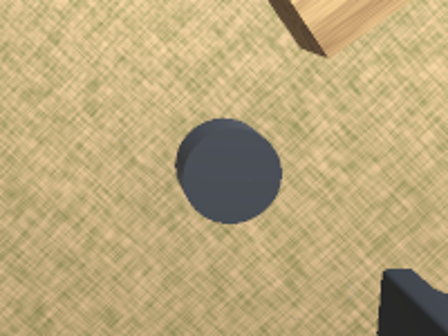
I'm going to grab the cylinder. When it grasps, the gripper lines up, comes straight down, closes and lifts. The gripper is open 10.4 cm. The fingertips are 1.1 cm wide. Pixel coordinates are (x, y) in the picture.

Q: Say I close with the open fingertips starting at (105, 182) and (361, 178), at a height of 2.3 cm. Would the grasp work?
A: No.
